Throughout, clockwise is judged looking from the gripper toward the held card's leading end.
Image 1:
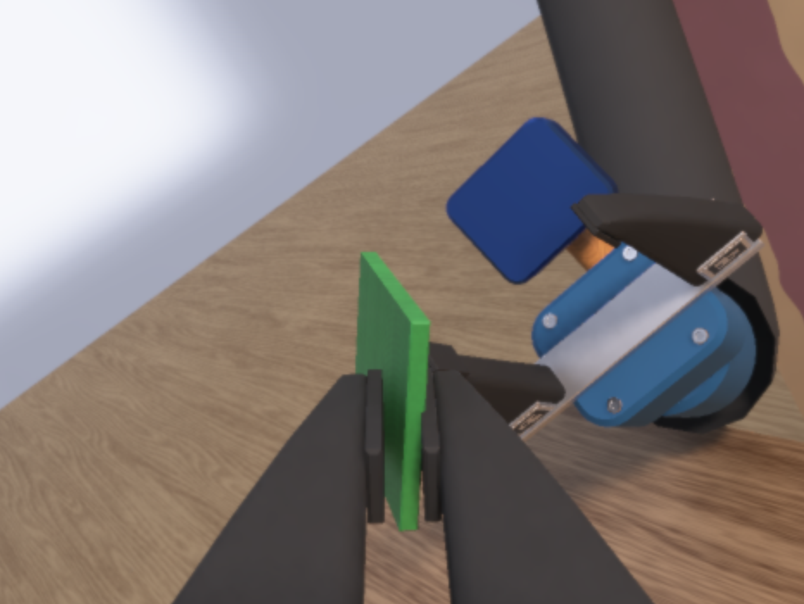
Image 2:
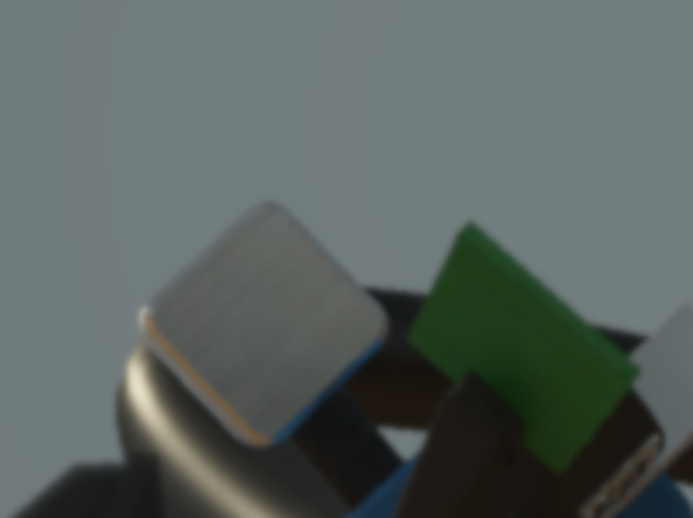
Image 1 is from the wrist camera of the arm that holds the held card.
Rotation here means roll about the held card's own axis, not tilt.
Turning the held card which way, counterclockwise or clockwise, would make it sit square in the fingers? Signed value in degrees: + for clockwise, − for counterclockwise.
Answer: -5
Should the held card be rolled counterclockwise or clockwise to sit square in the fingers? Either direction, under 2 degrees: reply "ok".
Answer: counterclockwise
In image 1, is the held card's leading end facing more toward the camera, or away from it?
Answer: away
